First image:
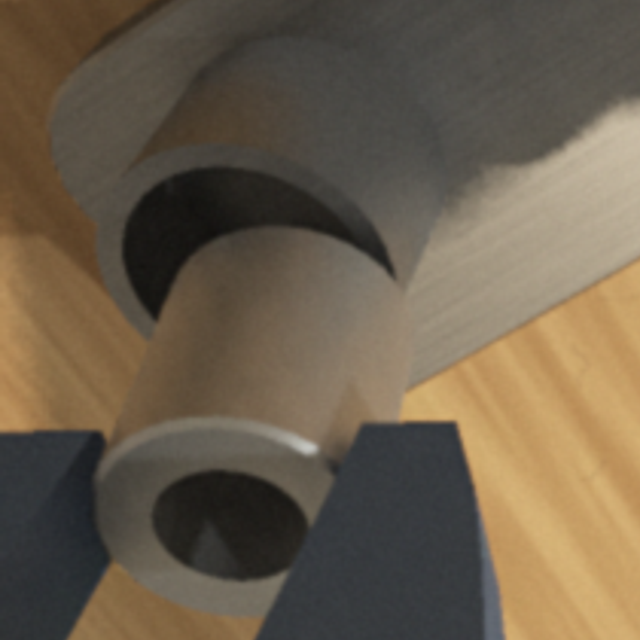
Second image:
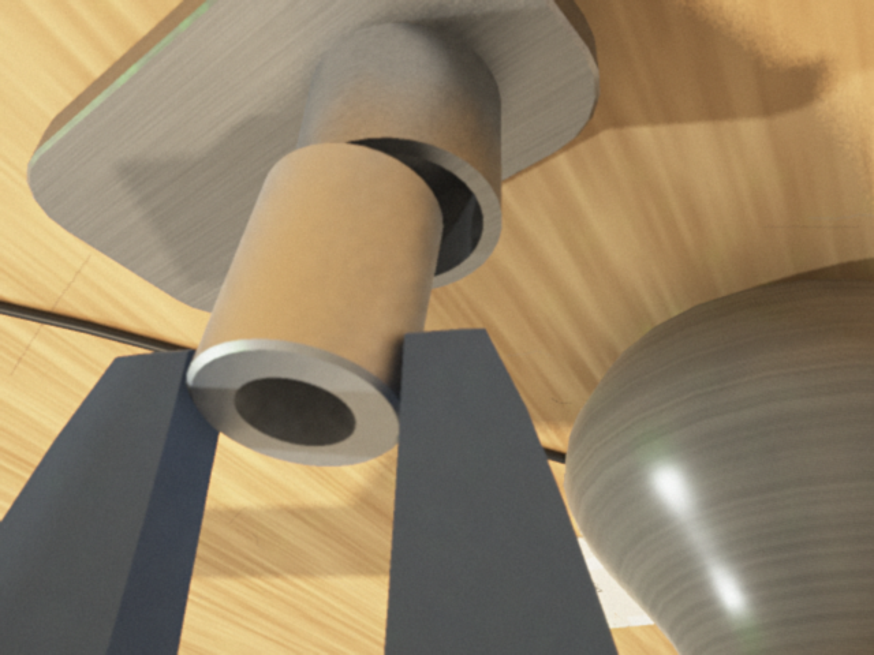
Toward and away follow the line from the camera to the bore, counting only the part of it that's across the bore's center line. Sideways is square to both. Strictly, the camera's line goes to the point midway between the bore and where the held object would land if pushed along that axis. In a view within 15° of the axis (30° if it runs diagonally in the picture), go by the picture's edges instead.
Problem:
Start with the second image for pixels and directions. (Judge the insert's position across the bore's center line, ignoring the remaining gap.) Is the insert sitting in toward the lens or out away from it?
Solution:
in
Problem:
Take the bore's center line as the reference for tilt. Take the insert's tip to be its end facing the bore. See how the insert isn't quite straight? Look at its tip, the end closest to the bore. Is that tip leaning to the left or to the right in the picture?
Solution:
Right
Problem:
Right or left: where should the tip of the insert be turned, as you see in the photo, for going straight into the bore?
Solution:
left
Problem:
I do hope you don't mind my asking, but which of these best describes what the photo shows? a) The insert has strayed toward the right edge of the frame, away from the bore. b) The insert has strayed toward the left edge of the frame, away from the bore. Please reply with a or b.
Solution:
b
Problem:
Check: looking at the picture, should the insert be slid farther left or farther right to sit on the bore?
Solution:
Farther right
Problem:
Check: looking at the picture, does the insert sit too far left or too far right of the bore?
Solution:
Too far left
